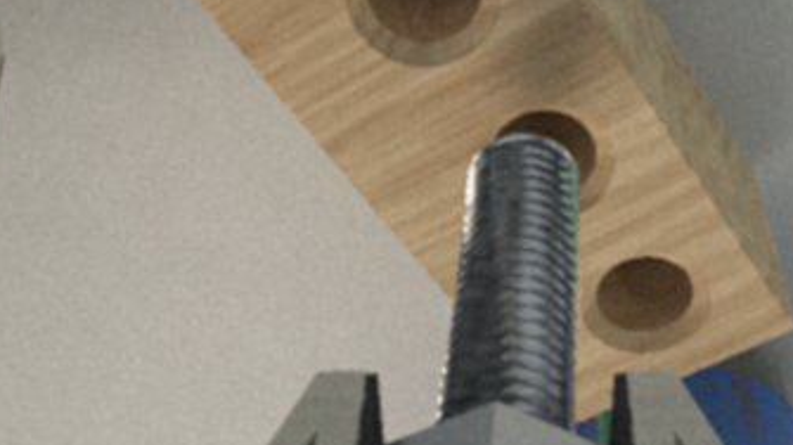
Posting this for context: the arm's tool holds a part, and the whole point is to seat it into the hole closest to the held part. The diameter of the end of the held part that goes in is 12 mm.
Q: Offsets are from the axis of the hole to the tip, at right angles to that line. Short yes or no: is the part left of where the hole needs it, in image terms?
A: Yes
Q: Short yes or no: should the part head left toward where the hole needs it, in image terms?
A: No
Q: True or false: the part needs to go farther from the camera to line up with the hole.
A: True
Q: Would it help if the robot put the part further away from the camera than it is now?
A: Yes
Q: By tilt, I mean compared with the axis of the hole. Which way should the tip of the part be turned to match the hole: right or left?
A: Left
